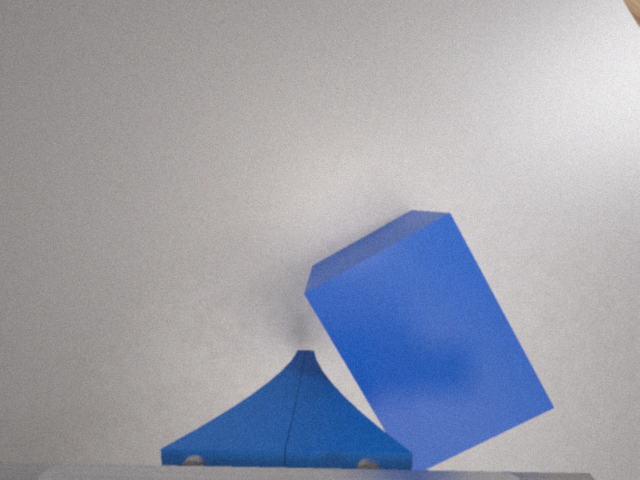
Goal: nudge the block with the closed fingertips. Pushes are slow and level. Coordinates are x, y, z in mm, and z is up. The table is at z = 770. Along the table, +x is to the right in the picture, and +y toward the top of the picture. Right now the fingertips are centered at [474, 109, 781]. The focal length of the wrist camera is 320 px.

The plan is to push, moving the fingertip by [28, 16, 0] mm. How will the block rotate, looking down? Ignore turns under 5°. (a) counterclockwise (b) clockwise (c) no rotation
c
